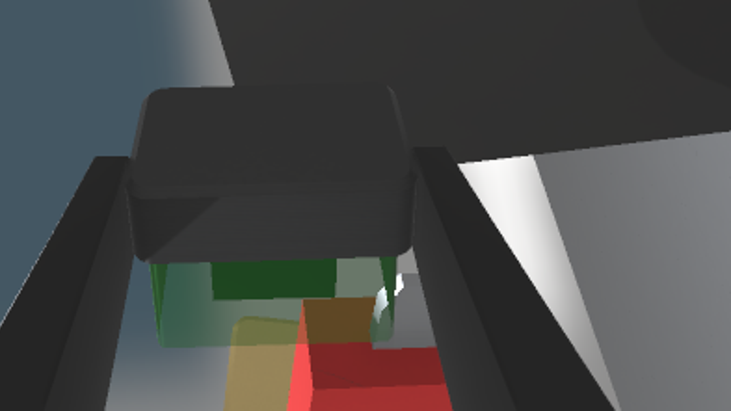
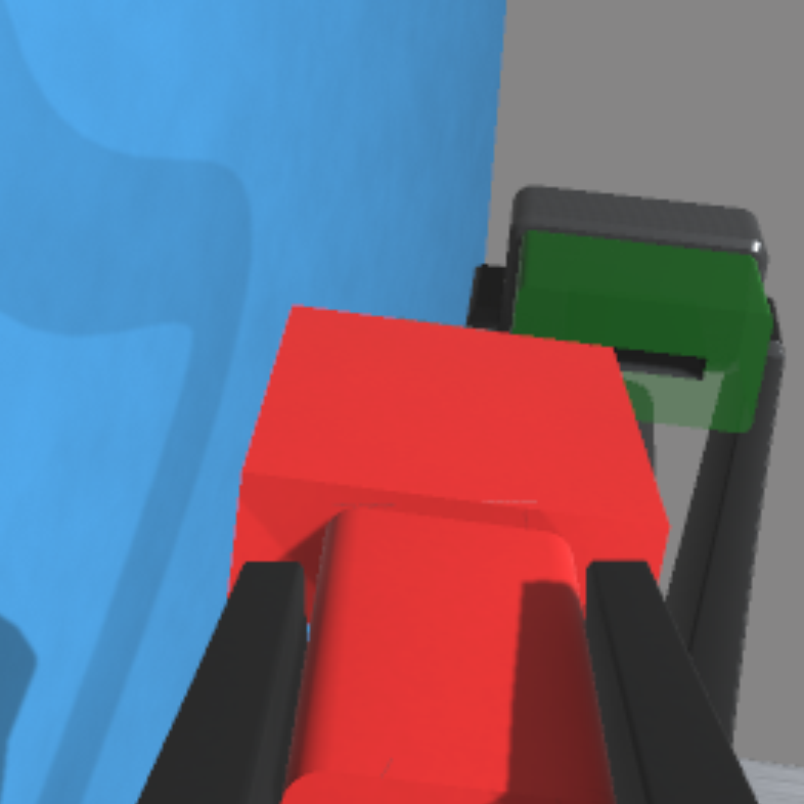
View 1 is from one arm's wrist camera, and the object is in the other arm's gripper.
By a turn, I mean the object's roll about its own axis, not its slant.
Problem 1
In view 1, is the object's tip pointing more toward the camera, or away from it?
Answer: Toward
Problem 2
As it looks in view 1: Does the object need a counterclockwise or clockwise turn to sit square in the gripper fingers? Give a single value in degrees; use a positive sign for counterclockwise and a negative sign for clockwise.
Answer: -9
